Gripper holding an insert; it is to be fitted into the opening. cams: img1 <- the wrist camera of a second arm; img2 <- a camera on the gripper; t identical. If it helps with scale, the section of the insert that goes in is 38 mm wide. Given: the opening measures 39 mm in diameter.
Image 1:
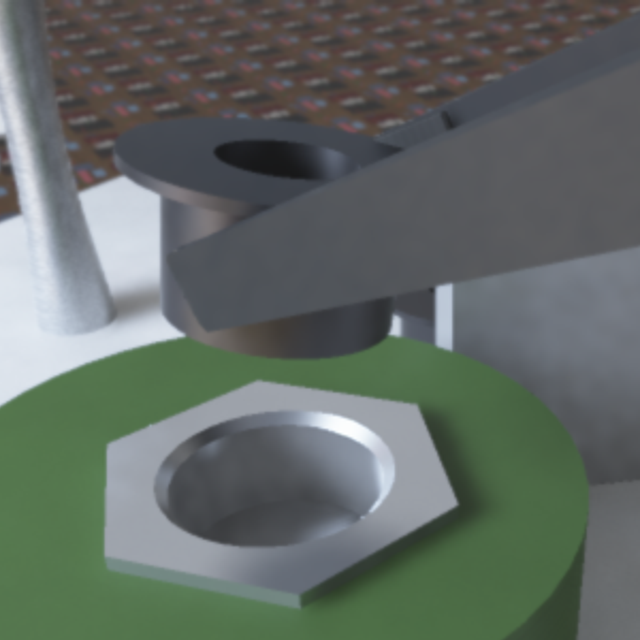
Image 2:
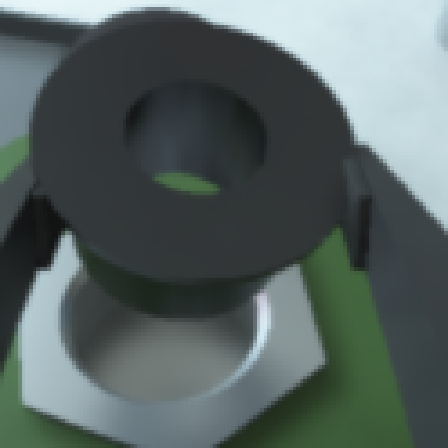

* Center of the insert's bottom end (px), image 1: [278, 311]
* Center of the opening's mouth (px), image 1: [275, 473]
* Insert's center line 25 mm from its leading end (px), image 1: [287, 159]
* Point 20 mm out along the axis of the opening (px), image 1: [263, 375]
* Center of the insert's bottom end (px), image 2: [178, 224]
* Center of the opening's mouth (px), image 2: [163, 312]
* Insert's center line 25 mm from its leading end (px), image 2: [196, 134]
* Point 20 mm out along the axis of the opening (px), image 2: [158, 253]
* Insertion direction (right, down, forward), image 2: [0.00, 0.72, 0.70]
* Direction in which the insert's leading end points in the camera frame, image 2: [-0.15, 0.65, 0.75]
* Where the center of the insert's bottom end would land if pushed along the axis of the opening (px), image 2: [184, 318]
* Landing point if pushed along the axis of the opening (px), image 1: [294, 463]
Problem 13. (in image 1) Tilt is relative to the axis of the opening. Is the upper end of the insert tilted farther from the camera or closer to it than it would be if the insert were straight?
farther
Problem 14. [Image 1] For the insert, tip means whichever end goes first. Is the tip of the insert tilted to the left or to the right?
The tip is tilted to the left.
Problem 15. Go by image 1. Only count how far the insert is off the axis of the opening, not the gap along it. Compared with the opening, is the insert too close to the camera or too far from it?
Too far
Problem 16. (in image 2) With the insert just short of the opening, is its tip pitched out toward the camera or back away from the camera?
Back away from the camera
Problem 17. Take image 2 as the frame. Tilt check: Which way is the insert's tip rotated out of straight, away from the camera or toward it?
The tip is rotated 6° away from the camera.
